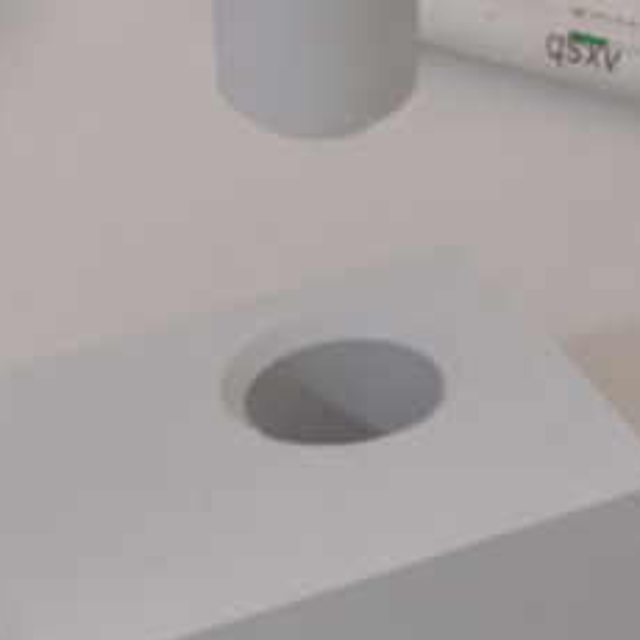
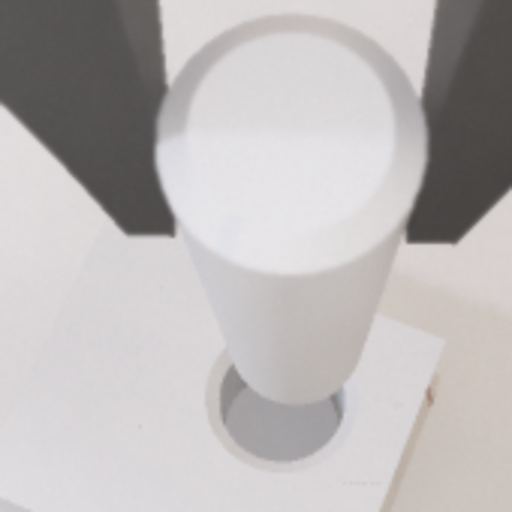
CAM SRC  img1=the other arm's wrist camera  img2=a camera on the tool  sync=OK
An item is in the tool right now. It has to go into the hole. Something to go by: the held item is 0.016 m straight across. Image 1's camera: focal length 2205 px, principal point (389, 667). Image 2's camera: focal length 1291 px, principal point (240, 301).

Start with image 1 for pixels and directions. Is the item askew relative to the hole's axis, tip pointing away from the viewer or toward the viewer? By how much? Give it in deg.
away, 7.0°

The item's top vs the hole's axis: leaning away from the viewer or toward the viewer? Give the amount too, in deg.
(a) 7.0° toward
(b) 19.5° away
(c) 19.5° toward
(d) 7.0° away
a

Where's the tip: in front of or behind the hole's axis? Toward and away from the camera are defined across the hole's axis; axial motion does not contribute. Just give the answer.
behind

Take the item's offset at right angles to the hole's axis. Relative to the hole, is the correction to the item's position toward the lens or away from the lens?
Toward the lens

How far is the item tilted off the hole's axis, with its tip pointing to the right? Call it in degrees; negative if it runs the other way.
-4.8

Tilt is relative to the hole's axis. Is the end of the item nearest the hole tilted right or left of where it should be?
left
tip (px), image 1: (318, 97)
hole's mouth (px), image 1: (341, 375)
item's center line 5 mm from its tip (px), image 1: (316, 42)
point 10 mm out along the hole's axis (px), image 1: (328, 274)
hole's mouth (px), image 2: (282, 396)
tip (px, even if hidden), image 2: (295, 340)
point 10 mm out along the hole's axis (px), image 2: (281, 377)
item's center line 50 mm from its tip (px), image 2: (293, 252)
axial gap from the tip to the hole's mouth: 25 mm
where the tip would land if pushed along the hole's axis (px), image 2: (294, 392)
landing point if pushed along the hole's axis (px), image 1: (351, 364)
